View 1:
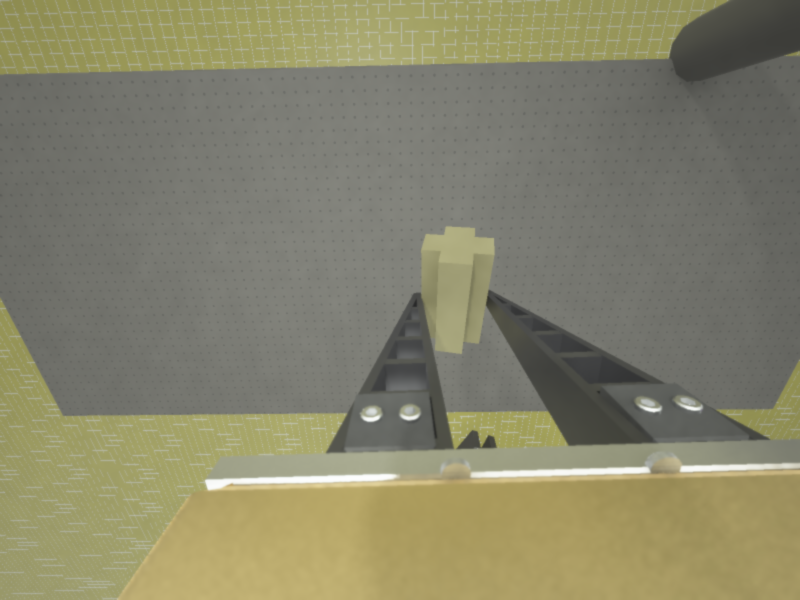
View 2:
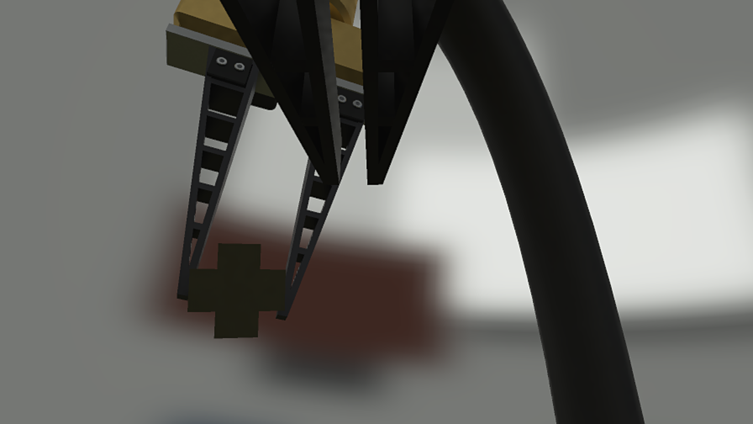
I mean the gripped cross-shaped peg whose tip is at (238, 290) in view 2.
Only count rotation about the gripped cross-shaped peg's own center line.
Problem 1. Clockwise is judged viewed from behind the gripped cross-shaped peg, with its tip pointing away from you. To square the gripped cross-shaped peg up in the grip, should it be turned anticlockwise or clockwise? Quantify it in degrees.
12° anticlockwise

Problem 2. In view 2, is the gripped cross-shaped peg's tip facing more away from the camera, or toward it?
toward

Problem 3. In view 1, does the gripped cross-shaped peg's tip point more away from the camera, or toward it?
away

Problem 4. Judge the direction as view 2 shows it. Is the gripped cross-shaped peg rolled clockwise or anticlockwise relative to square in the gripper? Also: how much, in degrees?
12° anticlockwise

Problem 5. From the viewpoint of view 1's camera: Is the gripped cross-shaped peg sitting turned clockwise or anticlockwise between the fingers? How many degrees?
12° clockwise
